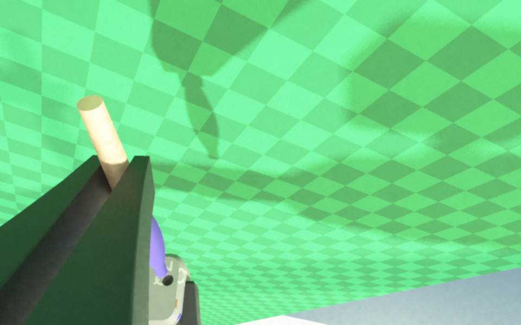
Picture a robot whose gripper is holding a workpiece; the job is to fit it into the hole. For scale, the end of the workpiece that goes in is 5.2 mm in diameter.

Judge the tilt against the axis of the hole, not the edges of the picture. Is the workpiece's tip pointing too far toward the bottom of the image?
Yes
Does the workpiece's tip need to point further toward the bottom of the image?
No
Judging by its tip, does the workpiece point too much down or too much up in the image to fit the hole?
down
